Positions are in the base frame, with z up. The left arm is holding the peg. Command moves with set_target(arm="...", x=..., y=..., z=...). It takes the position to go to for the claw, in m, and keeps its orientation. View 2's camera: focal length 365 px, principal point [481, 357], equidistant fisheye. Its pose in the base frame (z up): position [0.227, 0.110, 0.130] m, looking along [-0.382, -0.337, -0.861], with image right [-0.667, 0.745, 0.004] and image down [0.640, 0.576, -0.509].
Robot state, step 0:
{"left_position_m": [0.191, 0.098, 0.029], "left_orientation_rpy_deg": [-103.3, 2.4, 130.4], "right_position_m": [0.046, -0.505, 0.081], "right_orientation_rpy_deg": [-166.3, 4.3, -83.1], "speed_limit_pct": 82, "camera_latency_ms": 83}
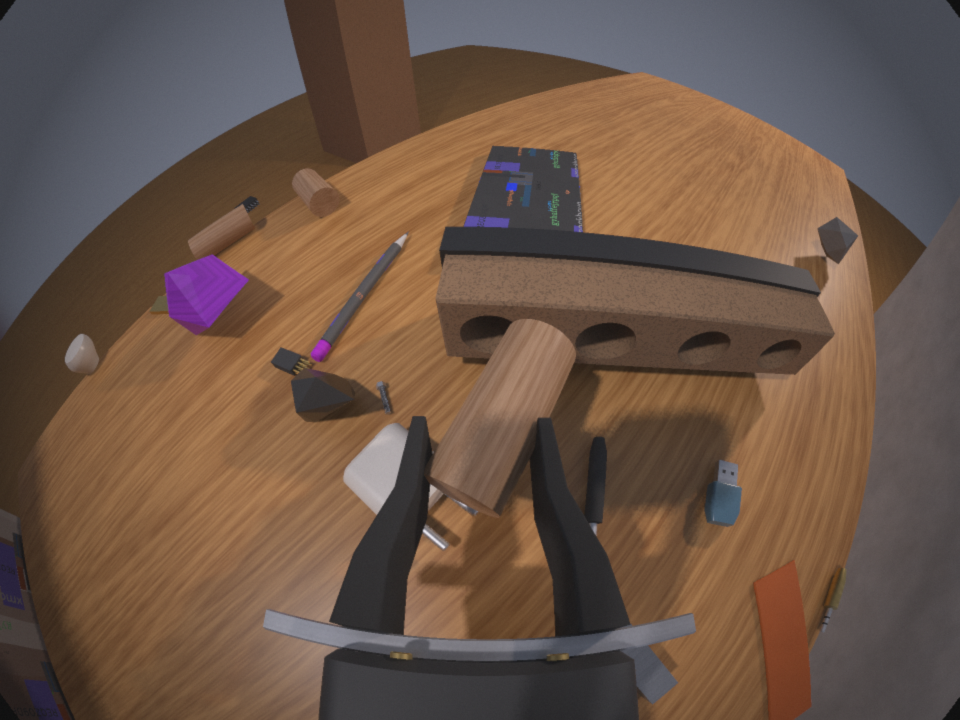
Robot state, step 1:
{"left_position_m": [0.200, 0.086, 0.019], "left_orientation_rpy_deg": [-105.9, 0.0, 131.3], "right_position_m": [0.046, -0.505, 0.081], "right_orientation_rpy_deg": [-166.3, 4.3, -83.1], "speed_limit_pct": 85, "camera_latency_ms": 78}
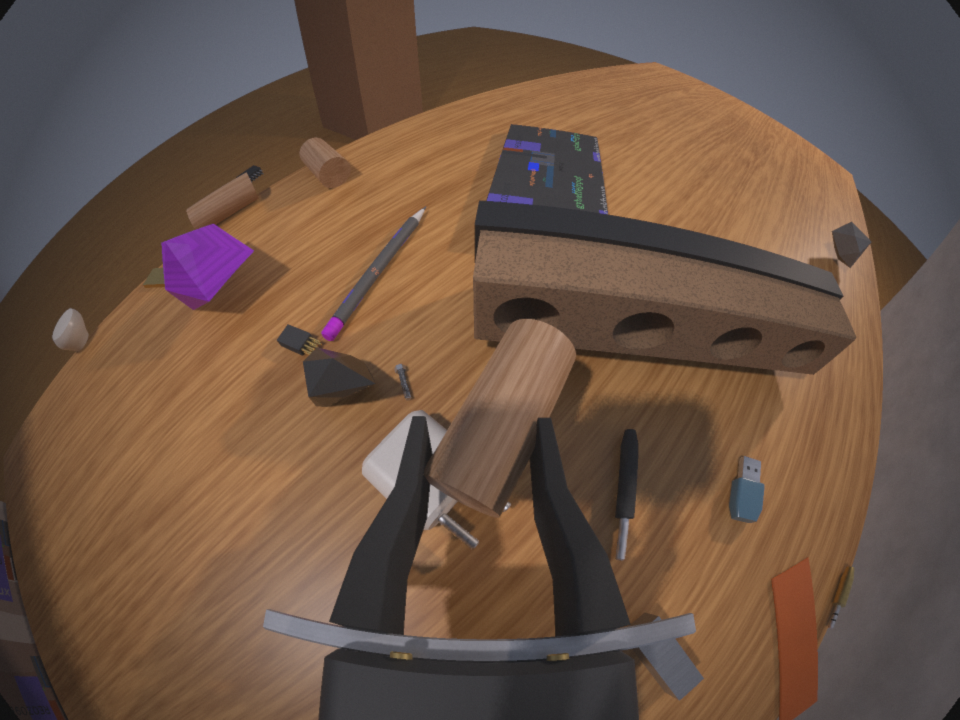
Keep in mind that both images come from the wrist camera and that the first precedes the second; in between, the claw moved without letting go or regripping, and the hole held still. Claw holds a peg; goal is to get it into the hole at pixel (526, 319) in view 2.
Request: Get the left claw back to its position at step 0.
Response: set_target(arm="left", x=0.191, y=0.098, z=0.029)
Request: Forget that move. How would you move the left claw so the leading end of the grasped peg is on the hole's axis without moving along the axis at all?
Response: set_target(arm="left", x=0.203, y=0.082, z=0.012)
